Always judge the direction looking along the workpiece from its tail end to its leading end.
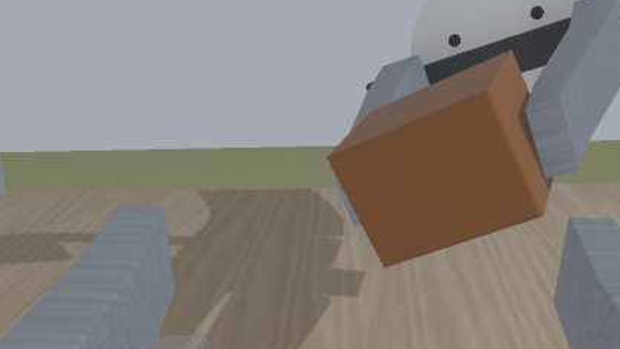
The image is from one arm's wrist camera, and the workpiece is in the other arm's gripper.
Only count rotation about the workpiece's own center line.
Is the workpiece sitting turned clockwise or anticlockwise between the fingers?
clockwise
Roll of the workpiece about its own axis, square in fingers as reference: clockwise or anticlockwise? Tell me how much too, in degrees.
6.1° clockwise
